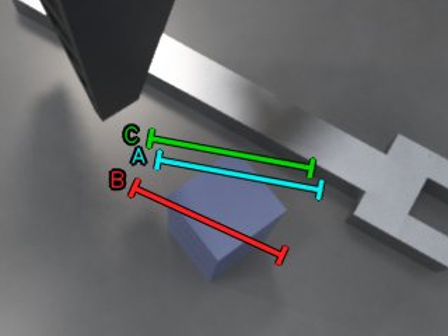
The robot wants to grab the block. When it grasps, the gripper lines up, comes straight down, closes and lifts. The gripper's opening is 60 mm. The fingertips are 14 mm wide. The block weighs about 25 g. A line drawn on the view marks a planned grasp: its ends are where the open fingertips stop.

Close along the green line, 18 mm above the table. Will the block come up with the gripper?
No.
